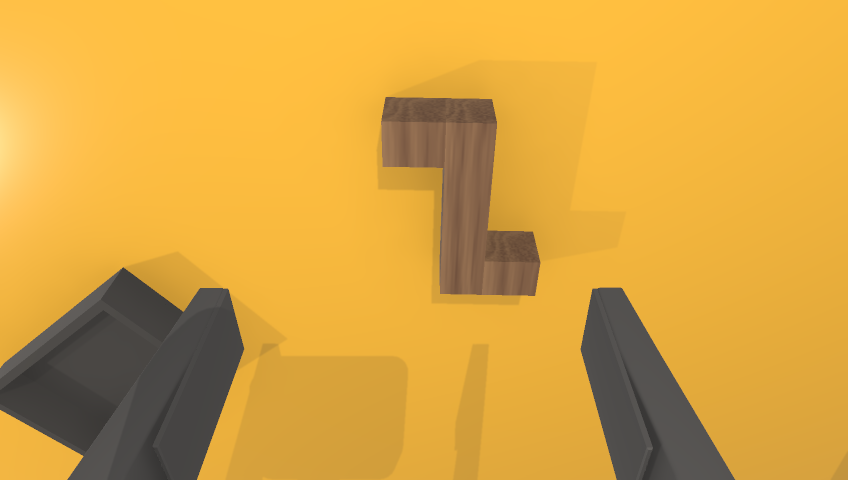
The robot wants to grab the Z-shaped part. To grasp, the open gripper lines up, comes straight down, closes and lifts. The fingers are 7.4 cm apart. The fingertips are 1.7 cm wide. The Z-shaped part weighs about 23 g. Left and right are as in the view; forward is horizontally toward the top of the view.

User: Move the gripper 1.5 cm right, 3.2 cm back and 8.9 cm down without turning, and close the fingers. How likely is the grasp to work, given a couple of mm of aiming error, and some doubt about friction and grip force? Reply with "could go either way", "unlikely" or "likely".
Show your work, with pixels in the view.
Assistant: Open fingertips: (358, 218) and (560, 218)
Their height above the table: 1.5 cm
Way in: clear.
The fingers overlap it by 0.6 cm from their tips.
Width at the pads: 1.6 cm
Once gripped, the pads press on it head-on.
Weight: about 23 g
Center of mass: (464, 201), 0.4 cm horizontally from the middle of where it's gripped
The pads can hold that.
Answer: likely

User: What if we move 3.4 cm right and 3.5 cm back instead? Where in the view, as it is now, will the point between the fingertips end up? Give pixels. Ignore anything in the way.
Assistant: (551, 426)

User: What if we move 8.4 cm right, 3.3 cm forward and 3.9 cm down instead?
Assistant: (774, 102)

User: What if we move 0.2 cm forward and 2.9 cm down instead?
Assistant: (414, 235)

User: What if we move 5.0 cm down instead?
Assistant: (416, 196)

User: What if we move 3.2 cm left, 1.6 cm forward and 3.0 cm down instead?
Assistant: (278, 183)

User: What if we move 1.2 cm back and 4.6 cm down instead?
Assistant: (415, 241)
